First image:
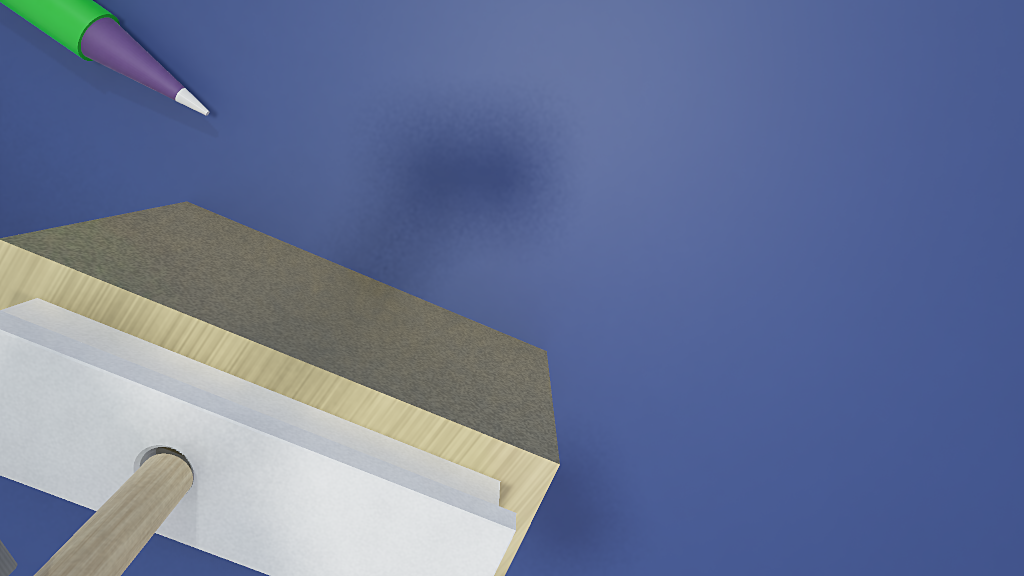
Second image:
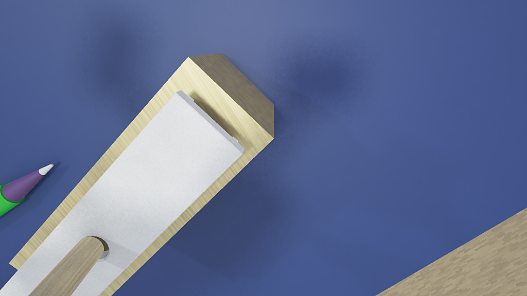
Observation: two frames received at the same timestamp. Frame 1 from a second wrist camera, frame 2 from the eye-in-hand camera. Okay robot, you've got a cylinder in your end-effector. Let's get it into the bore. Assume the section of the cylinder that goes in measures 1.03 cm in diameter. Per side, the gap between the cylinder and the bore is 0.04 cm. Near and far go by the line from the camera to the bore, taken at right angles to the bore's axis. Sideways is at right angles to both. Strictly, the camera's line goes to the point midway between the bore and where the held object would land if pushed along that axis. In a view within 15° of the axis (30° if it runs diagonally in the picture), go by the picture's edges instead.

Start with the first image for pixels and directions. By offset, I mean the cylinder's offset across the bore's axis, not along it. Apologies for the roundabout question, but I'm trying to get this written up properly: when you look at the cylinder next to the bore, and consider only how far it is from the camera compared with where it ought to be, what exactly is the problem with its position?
It's too close to the camera
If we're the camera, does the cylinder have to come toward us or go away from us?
away from us
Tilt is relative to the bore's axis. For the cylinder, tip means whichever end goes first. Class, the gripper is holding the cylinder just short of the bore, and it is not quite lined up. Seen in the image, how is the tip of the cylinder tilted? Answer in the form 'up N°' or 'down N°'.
up 3°
